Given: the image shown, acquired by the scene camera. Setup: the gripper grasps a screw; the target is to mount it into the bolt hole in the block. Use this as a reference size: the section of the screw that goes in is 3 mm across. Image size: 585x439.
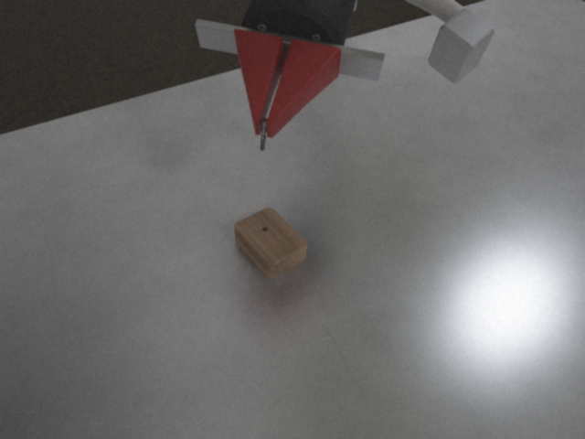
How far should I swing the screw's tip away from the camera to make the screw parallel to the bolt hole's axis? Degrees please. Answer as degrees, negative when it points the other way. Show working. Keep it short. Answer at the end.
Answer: Tip at [262, 149]
20 mm back along its center line: [264, 122]
If it were straight, that would be at [262, 122]
The difference has a component of 0.2 px away from the camera
At about 1.01 px/mm, that's 0.2 / 1.01 = 0.2 mm
Its back end leans asin(0.2 / 20) = 1° that way, so its tip points toward the camera
Answer: 1

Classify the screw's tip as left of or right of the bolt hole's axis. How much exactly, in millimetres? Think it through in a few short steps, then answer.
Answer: Tip at [262, 149], bolt hole at [264, 228]
Gap along the axis ≈ 72.6 mm
Pushed straight in, it lands at [262, 229]
Its miss has a component of 1.9 px left
Scale that way ≈ 1.39 px/mm
Offset = 1.9 / 1.39 = 1.4 mm
Answer: 1.4 mm left
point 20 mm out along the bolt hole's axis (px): [264, 209]
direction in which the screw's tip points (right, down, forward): [-0.11, 0.69, 0.71]
